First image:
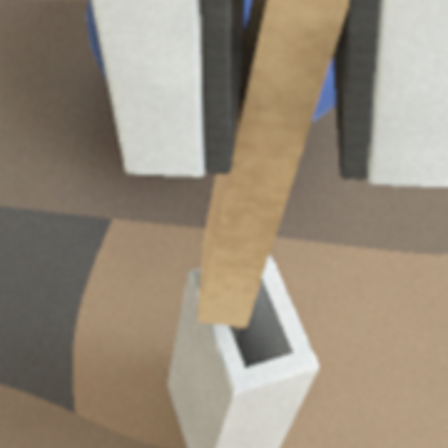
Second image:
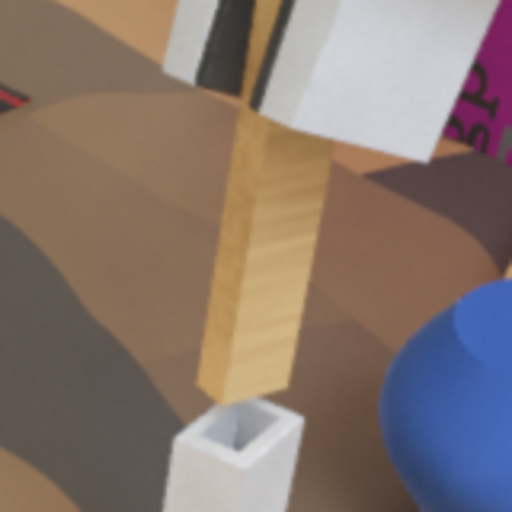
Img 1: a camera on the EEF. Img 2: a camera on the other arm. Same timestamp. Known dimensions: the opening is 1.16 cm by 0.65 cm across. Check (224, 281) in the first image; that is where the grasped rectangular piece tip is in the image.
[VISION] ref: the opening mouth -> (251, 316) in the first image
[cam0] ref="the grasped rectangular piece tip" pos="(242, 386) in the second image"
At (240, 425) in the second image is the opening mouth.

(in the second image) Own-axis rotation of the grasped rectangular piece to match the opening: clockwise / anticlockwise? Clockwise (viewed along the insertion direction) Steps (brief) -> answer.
Across its tip, its midline runs from (209, 395) to (274, 376)
Matched to the opening, that would run from (221, 402) to (262, 369)
So it's rolled about 24° clockwise
Answer: anticlockwise

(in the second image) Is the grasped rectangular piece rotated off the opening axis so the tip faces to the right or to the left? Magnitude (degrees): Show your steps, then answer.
Tip at (242, 386)
30 mm back along its center line: (278, 176)
If it were straight, that would be at (278, 176)
The difference has a component of 0.0 px to the right
At about 8.02 px/mm, that's 0.0 / 8.02 = 0.0 mm
Its top leans asin(0.0 / 30) = 0° that way
Answer: 0 degrees

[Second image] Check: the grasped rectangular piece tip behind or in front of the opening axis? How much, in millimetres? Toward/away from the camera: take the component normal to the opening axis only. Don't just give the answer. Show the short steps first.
The second image: tip at (242, 386), opening at (240, 425)
The first image: tip at (224, 281), opening at (251, 316)
Let g be the gap along the axis, d the offset away from the second image's camera, and s the offset to the right in the second image
s ≈ -0.7 mm
In the second image it looks 5.3 mm out along the axis: 0.85 g + 0.53 d = 5.3
In the first image it looks -4.5 mm across the axis (right is positive): -0.9 d + 0.44 s = -4.5
Solving: g = 3.3 mm, d = 4.7 mm
Answer: behind, 4.7 mm
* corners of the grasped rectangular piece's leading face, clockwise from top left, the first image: (203, 238), (249, 244), (246, 327), (197, 321)
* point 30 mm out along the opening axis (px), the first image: (292, 190)
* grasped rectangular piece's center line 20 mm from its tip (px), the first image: (245, 198)
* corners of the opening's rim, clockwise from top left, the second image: (198, 434), (241, 399), (281, 416), (239, 453)
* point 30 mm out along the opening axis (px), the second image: (277, 218)
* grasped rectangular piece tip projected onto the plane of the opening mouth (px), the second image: (238, 406)
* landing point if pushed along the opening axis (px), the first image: (221, 293)
